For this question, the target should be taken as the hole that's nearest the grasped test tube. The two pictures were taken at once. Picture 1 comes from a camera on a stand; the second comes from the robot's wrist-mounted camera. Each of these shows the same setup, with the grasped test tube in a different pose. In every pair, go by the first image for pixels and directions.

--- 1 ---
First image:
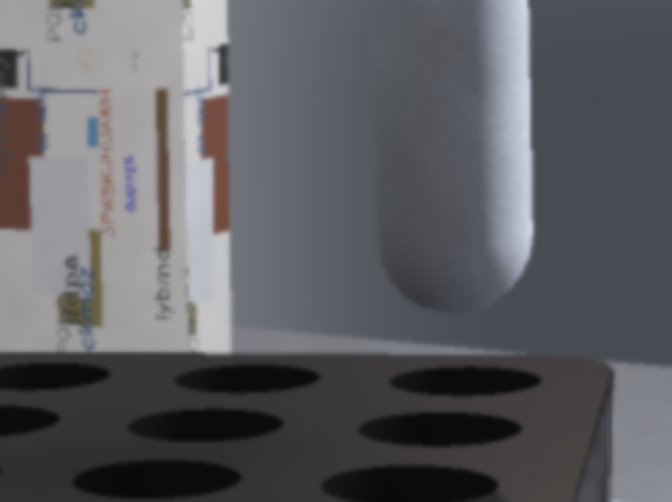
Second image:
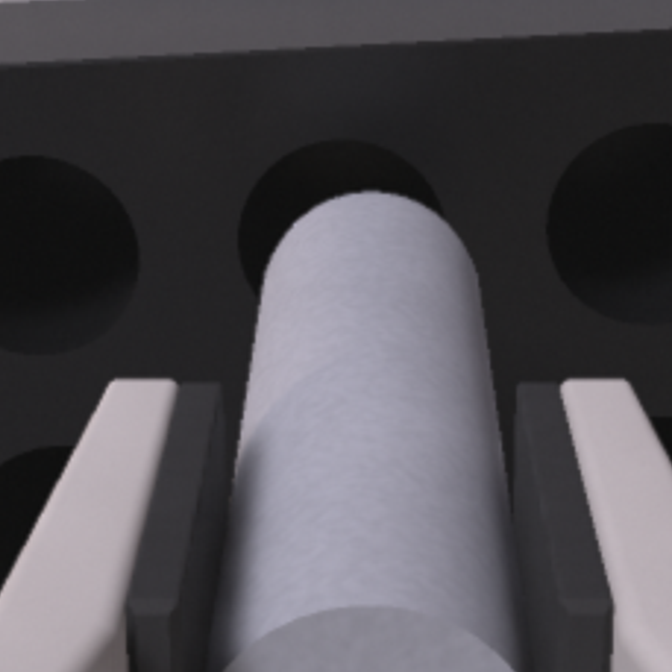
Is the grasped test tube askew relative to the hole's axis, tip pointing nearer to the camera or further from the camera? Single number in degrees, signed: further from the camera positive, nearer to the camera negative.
-1
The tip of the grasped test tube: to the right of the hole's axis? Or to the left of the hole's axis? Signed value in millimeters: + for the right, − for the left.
1.7
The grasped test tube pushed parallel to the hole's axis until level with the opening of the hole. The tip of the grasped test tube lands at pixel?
(454, 434)
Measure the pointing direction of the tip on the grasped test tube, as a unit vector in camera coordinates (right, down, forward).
[0.10, 0.96, 0.28]

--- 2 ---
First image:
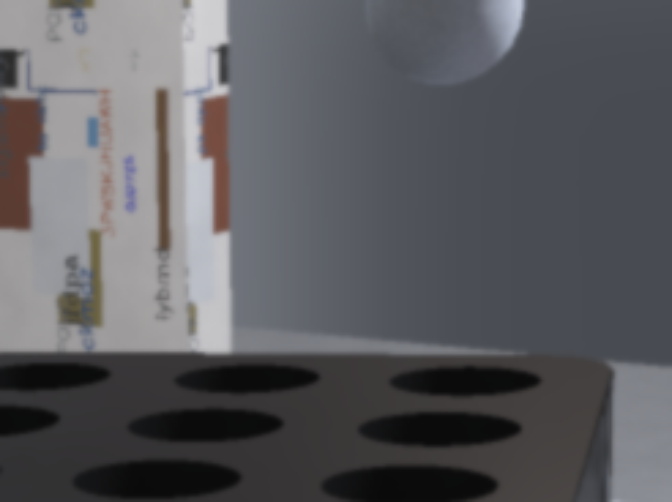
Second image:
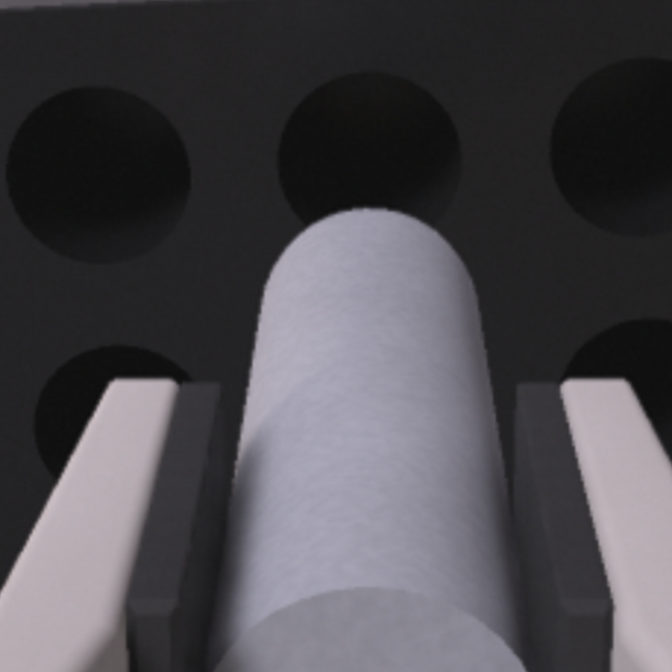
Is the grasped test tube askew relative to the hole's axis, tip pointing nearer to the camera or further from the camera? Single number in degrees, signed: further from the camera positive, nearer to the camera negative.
0
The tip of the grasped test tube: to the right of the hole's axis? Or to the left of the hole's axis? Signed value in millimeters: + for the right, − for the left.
0.0
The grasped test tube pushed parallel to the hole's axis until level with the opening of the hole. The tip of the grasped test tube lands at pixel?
(439, 428)
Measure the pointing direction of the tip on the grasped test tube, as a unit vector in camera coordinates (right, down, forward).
[0.06, 0.95, 0.29]

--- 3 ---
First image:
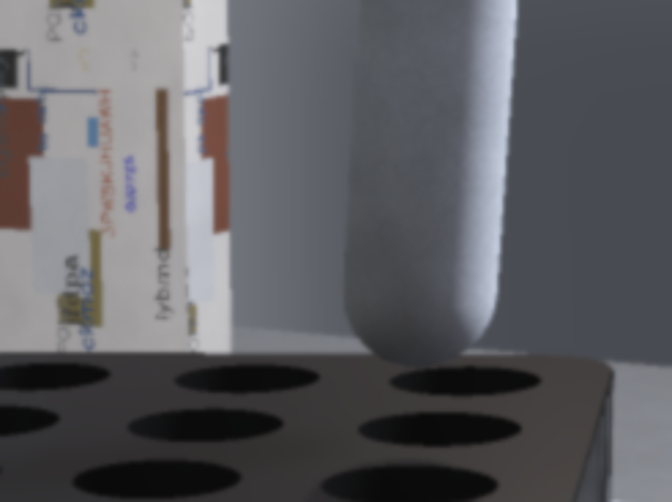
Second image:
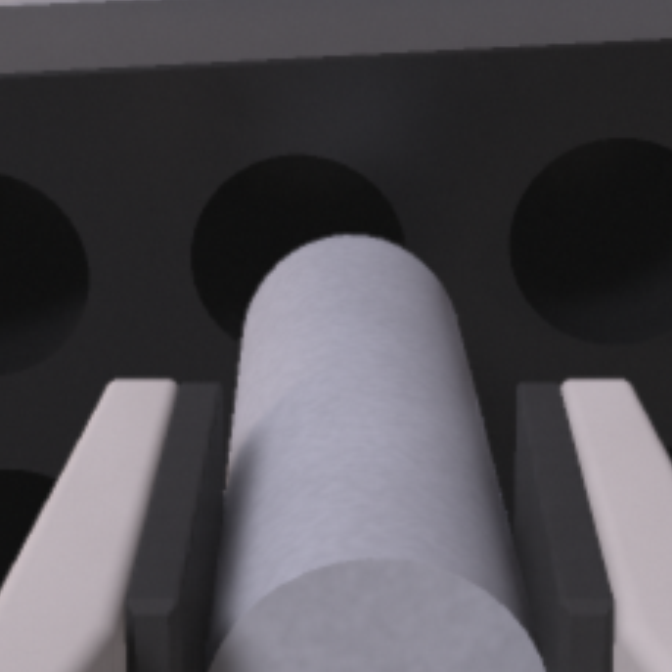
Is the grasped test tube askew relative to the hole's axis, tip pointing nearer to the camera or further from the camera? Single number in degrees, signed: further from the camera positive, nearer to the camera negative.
2
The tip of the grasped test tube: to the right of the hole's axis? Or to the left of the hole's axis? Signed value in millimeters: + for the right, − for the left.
-2.8
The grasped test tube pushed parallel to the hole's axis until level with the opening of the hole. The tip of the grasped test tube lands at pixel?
(414, 436)
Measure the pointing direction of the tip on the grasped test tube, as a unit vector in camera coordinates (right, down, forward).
[0.02, 0.94, 0.34]

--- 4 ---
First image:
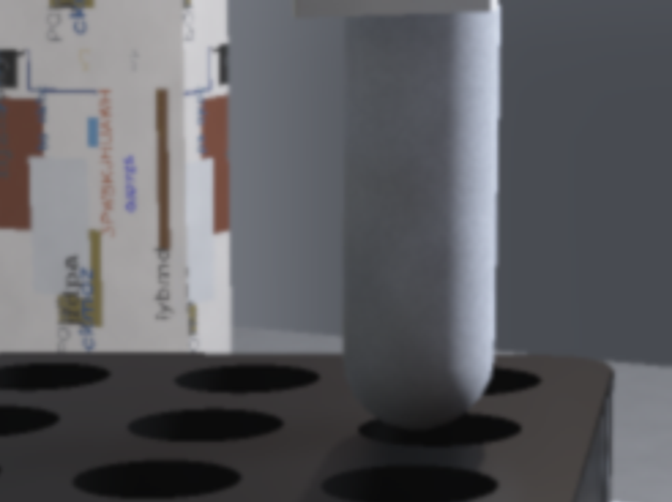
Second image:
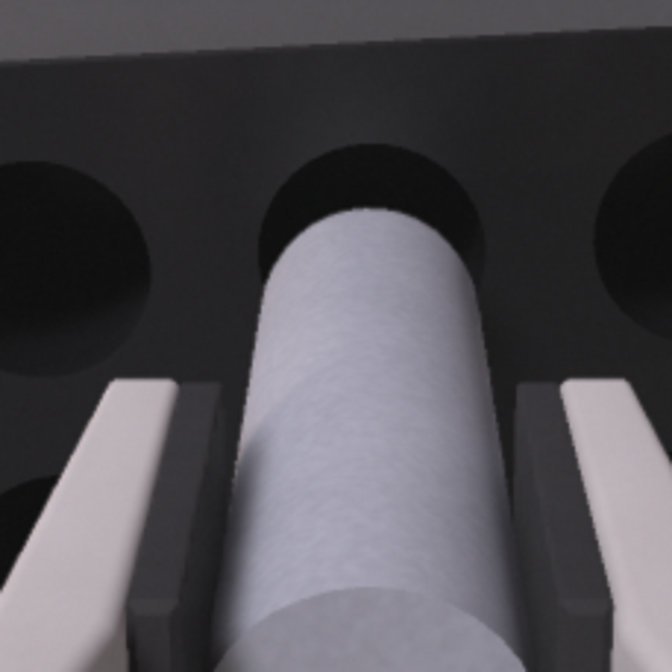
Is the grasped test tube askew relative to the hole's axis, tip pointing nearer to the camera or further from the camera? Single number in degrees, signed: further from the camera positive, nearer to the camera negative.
0
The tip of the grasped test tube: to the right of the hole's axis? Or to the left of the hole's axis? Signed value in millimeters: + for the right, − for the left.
-2.4
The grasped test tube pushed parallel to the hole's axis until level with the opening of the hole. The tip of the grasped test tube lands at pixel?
(417, 427)
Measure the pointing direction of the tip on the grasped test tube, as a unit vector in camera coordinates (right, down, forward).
[0.06, 0.95, 0.29]

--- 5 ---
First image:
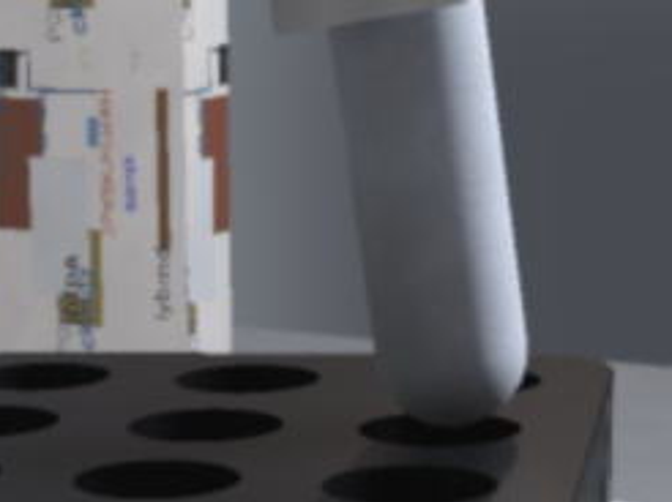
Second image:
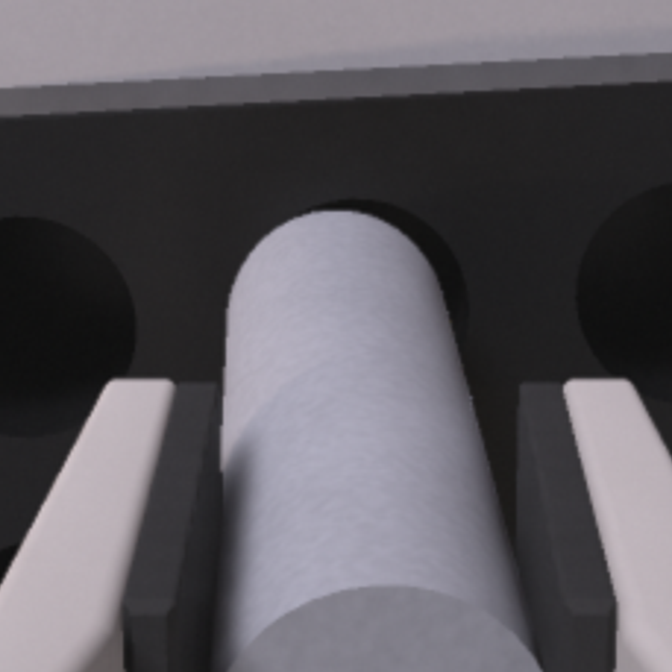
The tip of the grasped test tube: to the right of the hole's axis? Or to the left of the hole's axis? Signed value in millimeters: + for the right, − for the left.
2.3
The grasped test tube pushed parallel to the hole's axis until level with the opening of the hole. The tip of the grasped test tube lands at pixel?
(460, 425)
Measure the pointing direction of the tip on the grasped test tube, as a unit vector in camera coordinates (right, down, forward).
[0.20, 0.94, 0.28]
